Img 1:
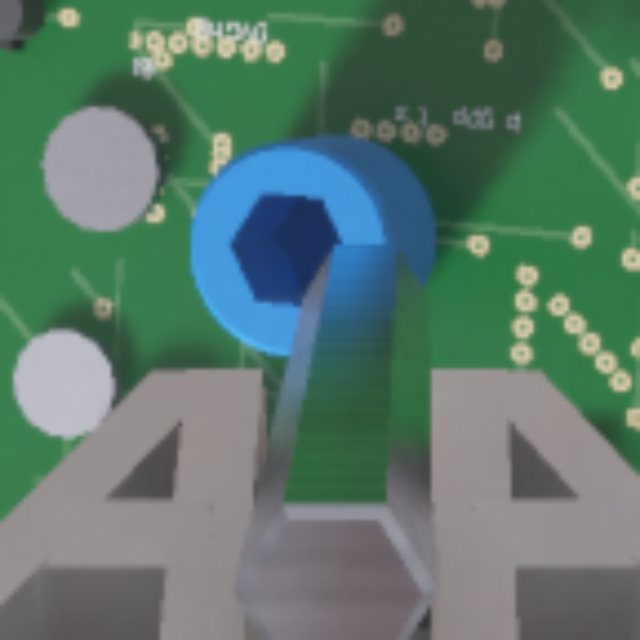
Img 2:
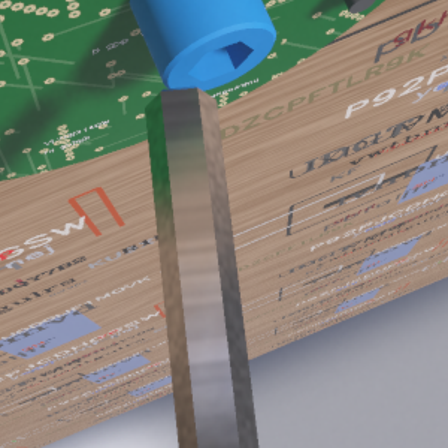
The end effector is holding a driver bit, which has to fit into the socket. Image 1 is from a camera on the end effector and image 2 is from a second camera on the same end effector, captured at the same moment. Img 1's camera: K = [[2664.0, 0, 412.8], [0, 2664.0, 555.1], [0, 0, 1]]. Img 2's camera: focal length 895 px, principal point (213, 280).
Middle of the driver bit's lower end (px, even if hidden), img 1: (365, 297)
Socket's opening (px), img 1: (288, 250)
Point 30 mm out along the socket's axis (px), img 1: (83, 302)
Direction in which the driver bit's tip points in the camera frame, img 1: [0.00, -0.26, 0.97]
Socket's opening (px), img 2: (221, 62)
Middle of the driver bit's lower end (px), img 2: (180, 100)
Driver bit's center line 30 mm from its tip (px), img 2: (214, 410)
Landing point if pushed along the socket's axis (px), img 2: (168, 72)
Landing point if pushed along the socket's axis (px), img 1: (381, 292)

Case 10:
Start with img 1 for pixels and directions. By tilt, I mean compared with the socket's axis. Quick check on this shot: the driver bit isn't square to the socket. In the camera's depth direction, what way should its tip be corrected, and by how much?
Toward the camera, 14°

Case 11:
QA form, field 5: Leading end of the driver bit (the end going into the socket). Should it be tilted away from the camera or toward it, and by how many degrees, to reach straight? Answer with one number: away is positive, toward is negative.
-14°

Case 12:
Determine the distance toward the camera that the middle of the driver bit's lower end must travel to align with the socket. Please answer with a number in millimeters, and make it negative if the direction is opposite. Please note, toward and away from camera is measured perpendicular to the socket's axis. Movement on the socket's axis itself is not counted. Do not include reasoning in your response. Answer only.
-5

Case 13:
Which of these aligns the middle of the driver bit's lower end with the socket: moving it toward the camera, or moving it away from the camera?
Away

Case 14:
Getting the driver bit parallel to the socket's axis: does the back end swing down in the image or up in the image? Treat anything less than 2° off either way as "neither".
Up

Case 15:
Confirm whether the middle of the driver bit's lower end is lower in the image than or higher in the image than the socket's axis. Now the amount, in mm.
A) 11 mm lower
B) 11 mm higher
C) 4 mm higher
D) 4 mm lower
D

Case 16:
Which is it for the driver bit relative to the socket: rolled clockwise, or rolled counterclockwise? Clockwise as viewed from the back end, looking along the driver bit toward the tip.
Counterclockwise

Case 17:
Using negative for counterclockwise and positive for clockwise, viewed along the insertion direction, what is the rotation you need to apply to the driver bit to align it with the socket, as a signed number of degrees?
+4°

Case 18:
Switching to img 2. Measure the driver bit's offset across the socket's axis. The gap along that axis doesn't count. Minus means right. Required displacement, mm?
-5 mm

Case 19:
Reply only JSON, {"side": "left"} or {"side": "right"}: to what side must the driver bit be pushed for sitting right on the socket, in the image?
{"side": "right"}
